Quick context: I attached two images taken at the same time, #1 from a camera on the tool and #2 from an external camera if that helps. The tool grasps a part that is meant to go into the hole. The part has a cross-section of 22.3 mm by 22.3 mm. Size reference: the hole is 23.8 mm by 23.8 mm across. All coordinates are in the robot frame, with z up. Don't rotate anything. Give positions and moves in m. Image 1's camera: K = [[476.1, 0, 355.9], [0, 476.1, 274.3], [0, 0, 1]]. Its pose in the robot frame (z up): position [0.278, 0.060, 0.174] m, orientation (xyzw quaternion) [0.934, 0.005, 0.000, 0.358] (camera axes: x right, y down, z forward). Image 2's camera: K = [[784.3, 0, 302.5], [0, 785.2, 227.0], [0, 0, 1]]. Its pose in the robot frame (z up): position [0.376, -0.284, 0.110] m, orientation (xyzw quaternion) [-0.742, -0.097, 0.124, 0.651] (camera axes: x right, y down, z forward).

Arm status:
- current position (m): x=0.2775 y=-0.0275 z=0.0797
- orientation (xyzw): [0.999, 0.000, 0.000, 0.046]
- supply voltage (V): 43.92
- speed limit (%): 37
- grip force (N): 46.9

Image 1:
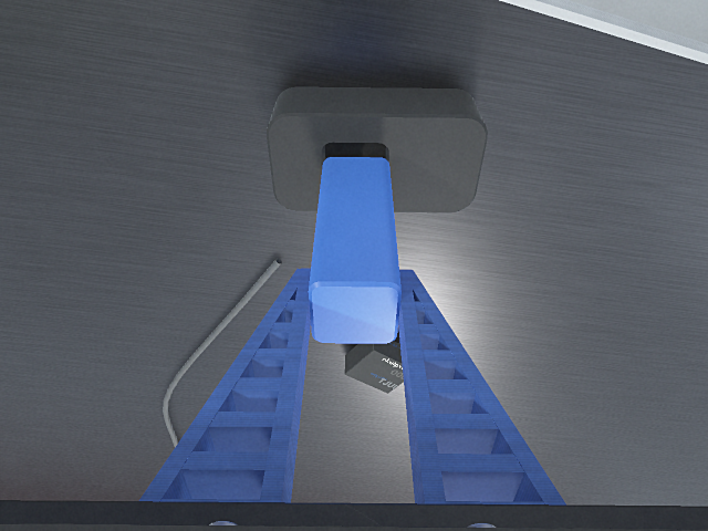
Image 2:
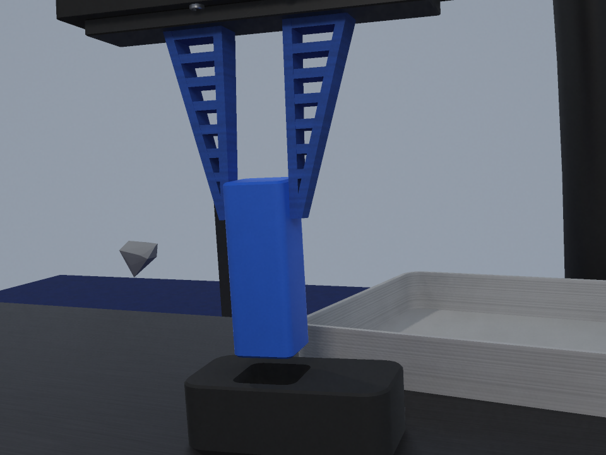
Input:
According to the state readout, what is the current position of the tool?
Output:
x=0.2775 y=-0.0275 z=0.0797
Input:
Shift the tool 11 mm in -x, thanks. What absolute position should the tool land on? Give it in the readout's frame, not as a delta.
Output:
x=0.2665 y=-0.0275 z=0.0797
